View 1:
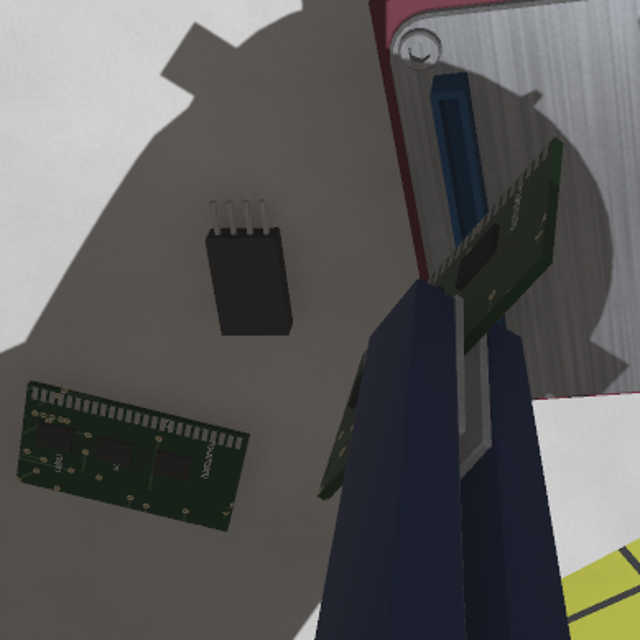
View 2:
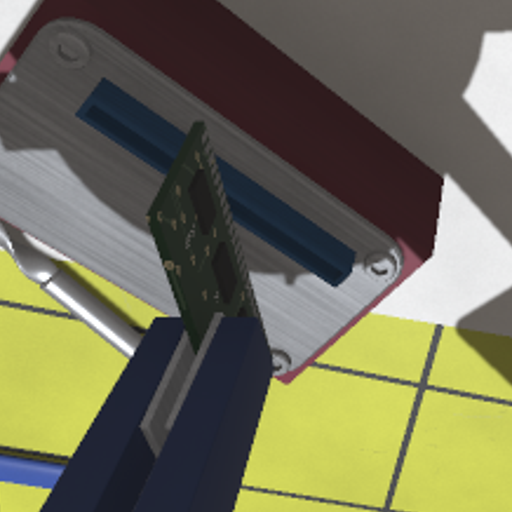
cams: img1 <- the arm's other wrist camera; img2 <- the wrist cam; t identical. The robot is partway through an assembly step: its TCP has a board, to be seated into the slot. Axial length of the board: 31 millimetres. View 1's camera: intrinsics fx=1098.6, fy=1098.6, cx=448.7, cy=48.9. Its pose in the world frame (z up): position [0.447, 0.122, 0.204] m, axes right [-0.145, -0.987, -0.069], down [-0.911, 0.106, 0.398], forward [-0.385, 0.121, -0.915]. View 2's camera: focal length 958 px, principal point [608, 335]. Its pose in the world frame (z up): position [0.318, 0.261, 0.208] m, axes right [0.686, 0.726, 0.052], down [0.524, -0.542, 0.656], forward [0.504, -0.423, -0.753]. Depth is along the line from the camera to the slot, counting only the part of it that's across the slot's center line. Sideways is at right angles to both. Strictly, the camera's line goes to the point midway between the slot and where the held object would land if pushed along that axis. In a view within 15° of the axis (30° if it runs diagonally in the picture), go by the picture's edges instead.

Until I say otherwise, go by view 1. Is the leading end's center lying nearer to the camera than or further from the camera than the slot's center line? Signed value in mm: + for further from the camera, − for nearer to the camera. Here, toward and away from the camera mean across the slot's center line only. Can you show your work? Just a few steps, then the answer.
View 1: leading end at [457, 253], slot at [471, 243]
View 2: leading end at [237, 250], slot at [223, 199]
Let g be the gap along the axis, d the offset away from view 1's camera, and s the offset to the right in view 1
s ≈ -2.1 mm
In view 1 it looks 1.9 mm out along the axis: 0.55 g + 0.83 d + 0.01 s = 1.9
In view 2 it looks 7.4 mm out along the axis: 0.6 g - 0.36 d + 0.71 s = 7.4
Solving: g = 11.6 mm, d = -5.4 mm
Answer: -5.4
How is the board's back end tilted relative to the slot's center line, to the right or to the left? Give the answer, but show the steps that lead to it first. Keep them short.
Leading end at [457, 253]
10 mm back along its center line: [448, 292]
If it were straight, that would be at [452, 292]
The difference has a component of 4.7 px to the left
At about 6.81 px/mm, that's 4.7 / 6.81 = 0.7 mm
Its back end leans asin(0.7 / 10) = 4° that way, so its leading end points to the right
Answer: Left
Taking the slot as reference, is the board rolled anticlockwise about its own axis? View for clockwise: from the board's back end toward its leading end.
No
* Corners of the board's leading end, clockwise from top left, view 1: [552, 138], [560, 144], [373, 355], [365, 350]
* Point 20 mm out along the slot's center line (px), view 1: [464, 317]
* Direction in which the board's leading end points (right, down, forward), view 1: [0.14, -0.40, 0.91]
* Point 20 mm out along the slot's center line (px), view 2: [194, 262]
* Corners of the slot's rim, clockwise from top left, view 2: [93, 103], [343, 273], [334, 281], [84, 115]
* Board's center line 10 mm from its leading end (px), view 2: [226, 281]
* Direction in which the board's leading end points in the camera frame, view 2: [-0.11, -0.62, 0.78]
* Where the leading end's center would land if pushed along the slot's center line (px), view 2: [252, 214]
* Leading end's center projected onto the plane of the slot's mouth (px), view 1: [461, 213]
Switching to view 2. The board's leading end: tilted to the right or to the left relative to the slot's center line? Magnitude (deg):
Left, 1°
